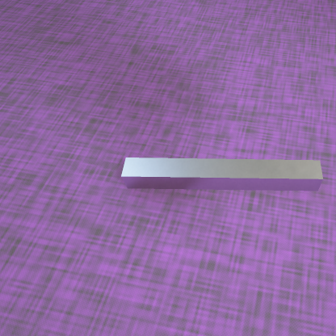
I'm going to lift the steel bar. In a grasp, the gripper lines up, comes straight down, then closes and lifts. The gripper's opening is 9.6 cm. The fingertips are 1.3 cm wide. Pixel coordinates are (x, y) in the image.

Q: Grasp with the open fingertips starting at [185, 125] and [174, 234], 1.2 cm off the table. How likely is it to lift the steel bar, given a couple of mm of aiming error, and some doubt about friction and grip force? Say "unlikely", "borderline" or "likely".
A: borderline
